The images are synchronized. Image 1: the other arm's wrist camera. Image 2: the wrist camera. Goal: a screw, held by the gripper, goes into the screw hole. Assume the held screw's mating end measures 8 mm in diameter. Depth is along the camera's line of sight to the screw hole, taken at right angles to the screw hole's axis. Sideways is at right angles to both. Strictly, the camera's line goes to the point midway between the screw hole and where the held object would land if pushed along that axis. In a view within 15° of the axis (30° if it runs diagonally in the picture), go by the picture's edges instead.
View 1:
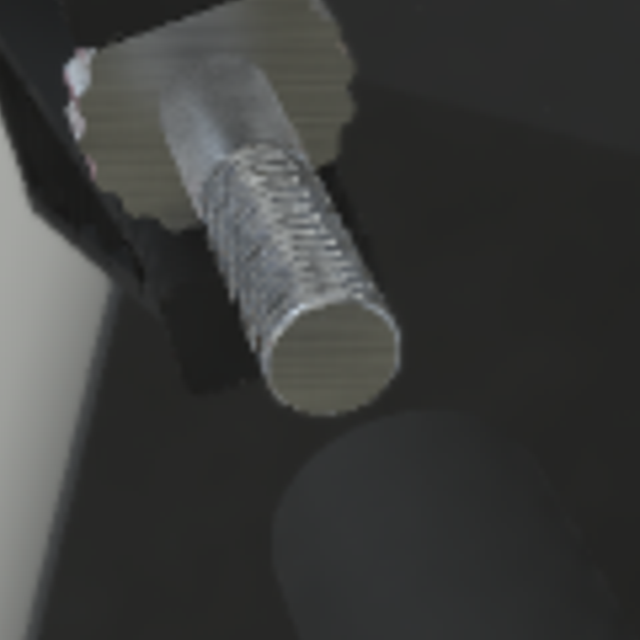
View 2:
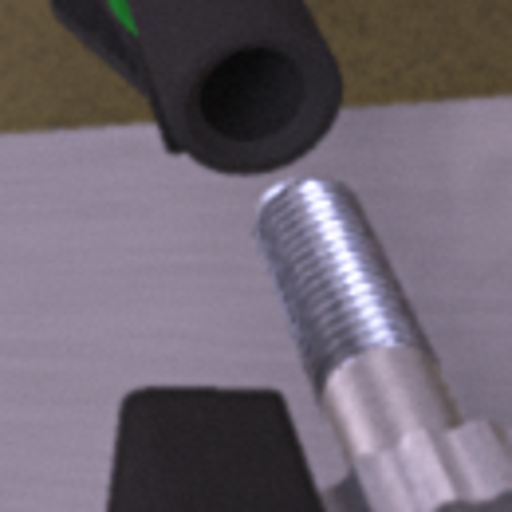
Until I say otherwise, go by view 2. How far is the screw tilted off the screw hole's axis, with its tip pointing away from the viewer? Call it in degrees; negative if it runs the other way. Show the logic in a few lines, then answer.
If it were straight, the screw would be seen about 35° from end-on
It's seen about 35° from end-on
Its back end leans 35 - 35 = 0°
Answer: 0
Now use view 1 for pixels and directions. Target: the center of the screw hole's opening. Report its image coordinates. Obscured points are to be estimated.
(407, 524)
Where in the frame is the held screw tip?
(333, 359)
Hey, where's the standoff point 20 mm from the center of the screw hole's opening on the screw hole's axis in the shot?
(319, 335)
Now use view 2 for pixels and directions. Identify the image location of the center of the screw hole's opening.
(256, 103)
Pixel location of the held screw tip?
(304, 217)
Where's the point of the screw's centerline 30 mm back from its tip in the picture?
(424, 488)
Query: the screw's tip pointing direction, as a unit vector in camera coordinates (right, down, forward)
[-0.03, -0.56, 0.83]
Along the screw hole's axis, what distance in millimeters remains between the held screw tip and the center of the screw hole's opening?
17.0 mm
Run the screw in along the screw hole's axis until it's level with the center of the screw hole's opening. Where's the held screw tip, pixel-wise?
(255, 104)
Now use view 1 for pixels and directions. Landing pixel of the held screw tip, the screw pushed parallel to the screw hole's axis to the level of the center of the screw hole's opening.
(409, 522)
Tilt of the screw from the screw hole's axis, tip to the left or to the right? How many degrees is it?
0°
